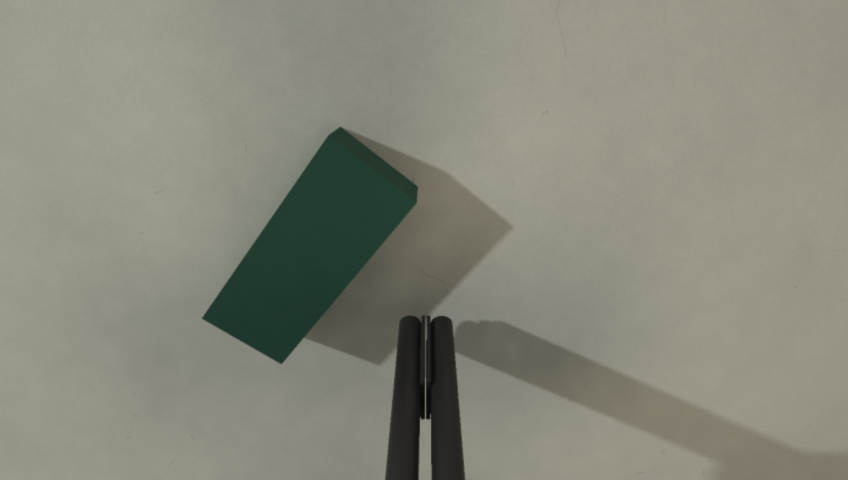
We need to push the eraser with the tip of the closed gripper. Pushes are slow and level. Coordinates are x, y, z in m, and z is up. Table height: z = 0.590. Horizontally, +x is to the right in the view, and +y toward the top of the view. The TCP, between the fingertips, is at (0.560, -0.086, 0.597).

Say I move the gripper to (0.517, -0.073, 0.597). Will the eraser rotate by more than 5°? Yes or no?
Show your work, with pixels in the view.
The push goes from (425, 333) to (245, 287).
In the view, it goes mostly left.
The center of mass is at (309, 252).
The push's line passes below the center of mass.
Pushing left, below the center of mass, turns it clockwise.
Answer: Yes

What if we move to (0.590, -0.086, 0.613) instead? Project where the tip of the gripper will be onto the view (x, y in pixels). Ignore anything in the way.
(565, 380)

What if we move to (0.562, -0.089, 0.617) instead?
(437, 404)
